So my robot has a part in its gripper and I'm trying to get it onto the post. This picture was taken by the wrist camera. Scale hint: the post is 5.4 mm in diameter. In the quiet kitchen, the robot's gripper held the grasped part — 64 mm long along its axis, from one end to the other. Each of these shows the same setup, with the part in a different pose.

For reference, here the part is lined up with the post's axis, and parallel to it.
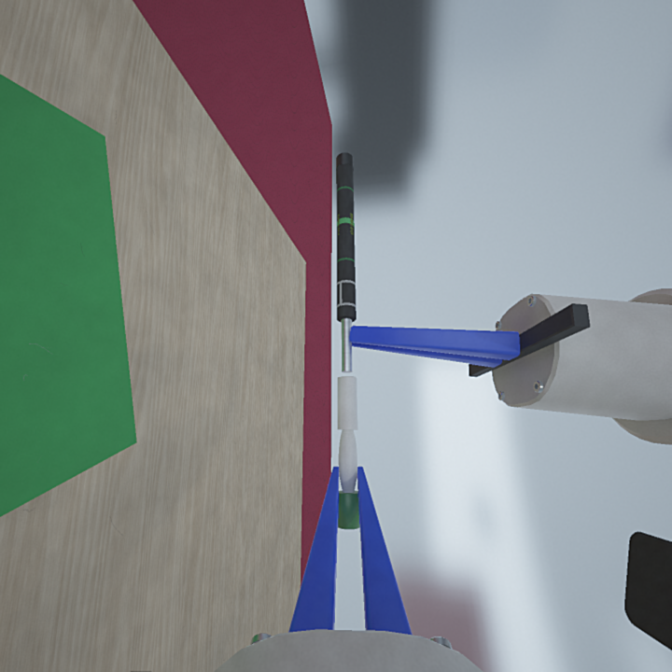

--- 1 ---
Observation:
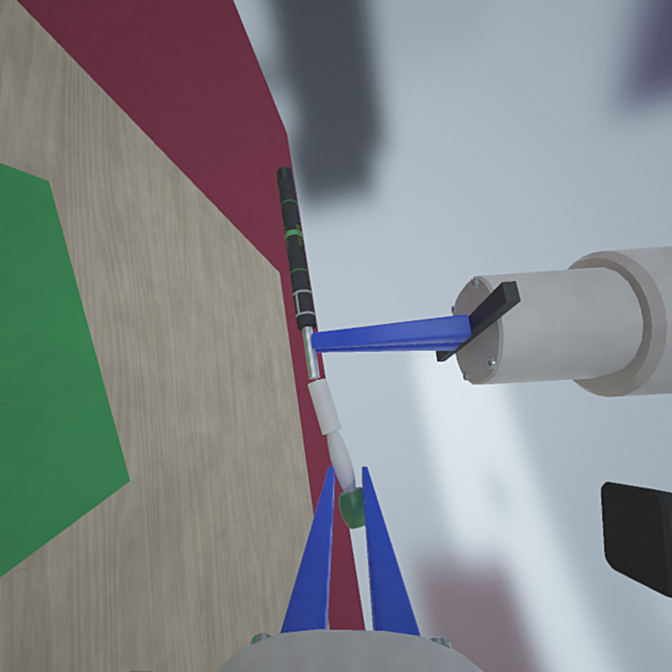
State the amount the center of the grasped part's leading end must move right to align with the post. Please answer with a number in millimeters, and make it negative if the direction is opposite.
-1.1
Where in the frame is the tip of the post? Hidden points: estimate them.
(314, 377)
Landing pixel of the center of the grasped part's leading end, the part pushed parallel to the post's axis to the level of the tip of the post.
(316, 375)
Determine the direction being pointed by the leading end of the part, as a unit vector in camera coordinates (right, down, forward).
[-0.31, -0.90, 0.29]

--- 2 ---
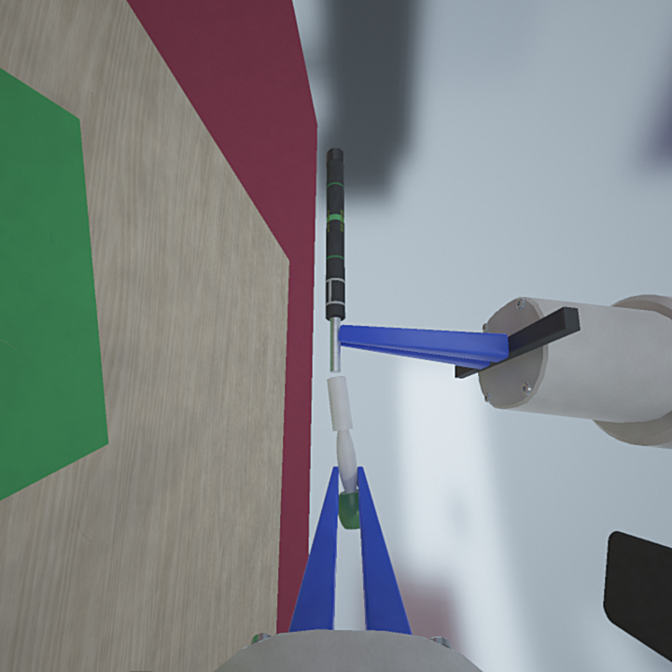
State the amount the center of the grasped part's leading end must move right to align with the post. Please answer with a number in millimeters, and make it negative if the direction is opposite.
-0.5
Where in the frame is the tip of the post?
(335, 371)
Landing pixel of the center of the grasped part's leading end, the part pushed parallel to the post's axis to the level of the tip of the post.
(336, 373)
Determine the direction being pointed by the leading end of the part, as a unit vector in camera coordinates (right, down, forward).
[-0.13, -0.95, 0.28]

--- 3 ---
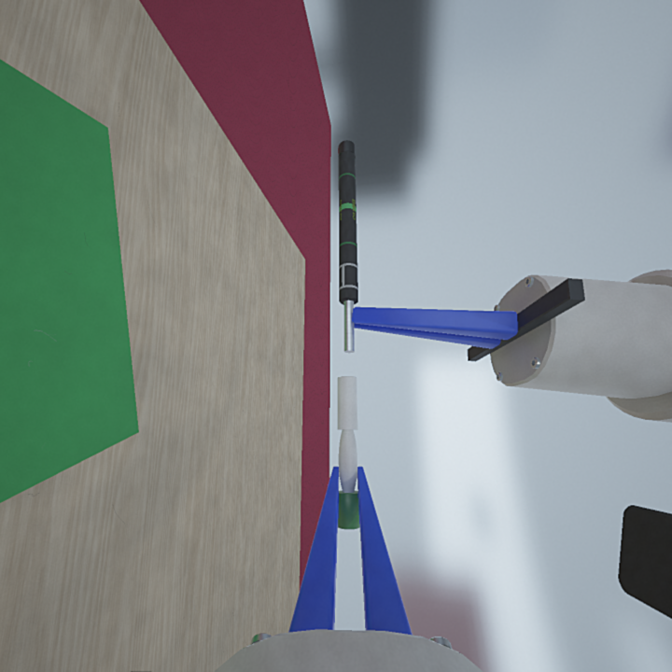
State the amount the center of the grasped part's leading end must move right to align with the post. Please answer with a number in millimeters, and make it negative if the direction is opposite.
1.4
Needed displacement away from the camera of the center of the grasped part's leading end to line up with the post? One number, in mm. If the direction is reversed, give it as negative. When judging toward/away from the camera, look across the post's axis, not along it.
0.9
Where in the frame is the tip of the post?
(349, 351)
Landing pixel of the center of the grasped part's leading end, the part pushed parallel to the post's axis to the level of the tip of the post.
(346, 351)
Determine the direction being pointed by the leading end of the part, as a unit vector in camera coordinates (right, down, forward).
[0.00, -0.95, 0.30]

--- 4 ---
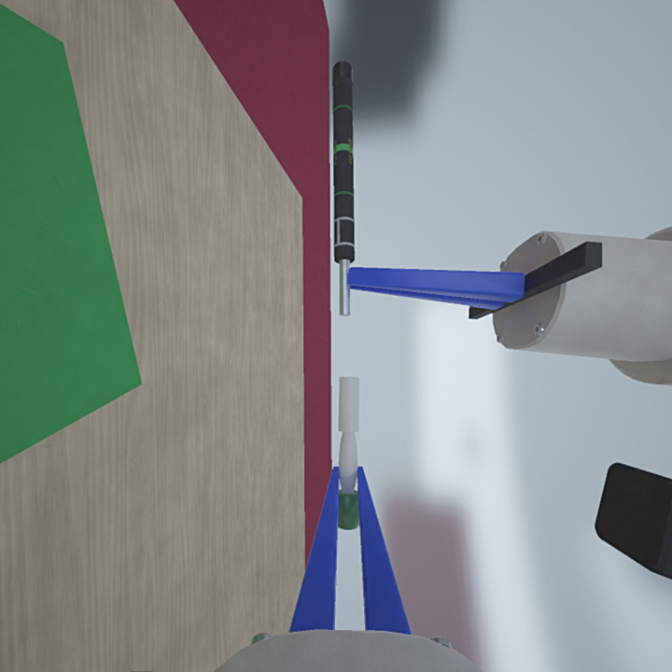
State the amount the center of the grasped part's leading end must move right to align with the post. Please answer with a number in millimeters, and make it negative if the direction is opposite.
-1.8
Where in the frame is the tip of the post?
(345, 315)
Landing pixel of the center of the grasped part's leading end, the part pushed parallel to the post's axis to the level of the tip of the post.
(348, 315)
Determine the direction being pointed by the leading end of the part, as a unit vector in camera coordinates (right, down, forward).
[0.02, -0.99, 0.16]

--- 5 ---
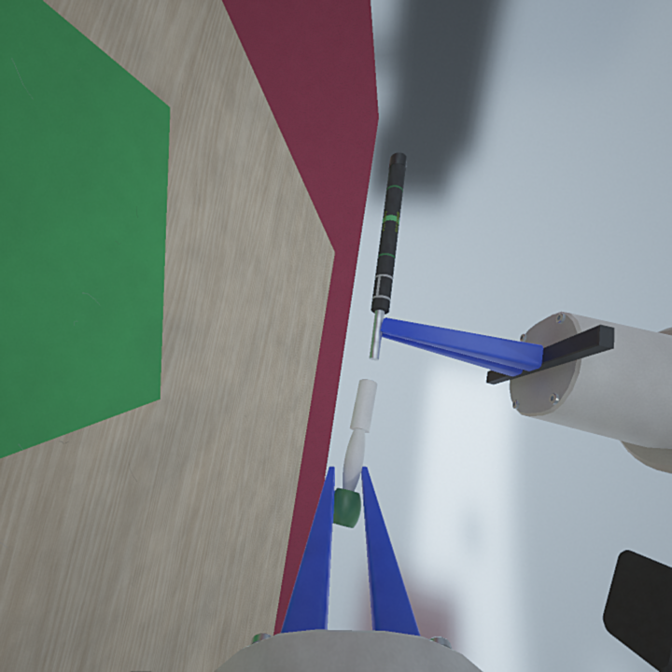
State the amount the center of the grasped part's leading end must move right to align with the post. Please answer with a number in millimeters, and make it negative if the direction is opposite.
1.4
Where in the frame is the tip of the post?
(374, 359)
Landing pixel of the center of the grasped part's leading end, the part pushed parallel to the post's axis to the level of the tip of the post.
(371, 358)
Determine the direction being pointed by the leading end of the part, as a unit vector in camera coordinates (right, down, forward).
[0.22, -0.87, 0.45]

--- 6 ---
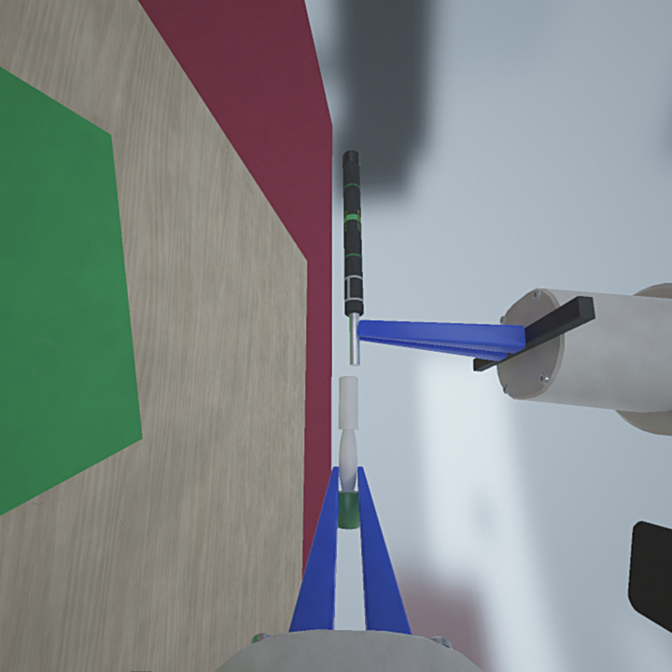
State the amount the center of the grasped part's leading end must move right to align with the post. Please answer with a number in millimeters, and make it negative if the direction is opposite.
3.3
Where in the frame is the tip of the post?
(355, 365)
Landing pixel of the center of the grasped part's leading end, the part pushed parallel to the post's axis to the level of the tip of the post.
(348, 364)
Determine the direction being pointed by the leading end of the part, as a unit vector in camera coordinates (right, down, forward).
[0.02, -0.95, 0.32]

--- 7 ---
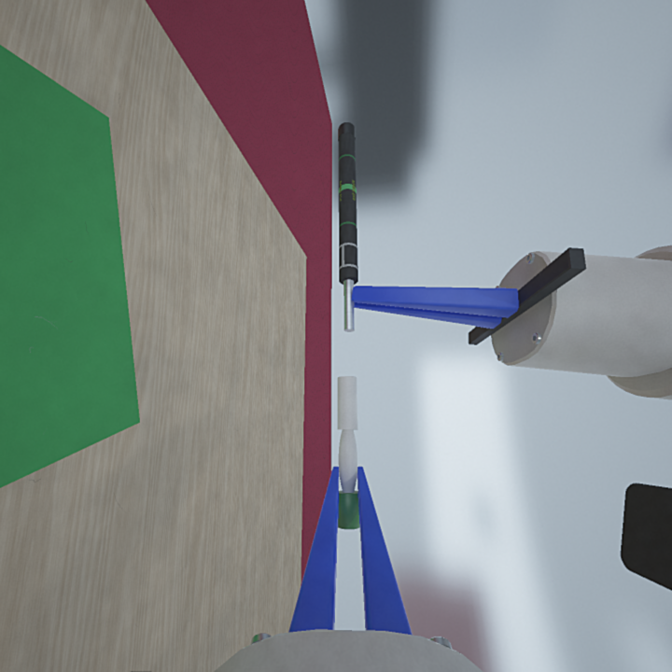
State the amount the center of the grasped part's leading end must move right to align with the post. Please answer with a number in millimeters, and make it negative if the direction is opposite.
1.4
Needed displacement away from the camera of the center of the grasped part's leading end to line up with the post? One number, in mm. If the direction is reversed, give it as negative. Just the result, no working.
-2.8
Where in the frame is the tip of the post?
(349, 330)
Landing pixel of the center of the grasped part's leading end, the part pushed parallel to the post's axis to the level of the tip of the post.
(346, 332)
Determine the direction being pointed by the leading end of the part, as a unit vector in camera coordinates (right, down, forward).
[0.00, -0.95, 0.30]
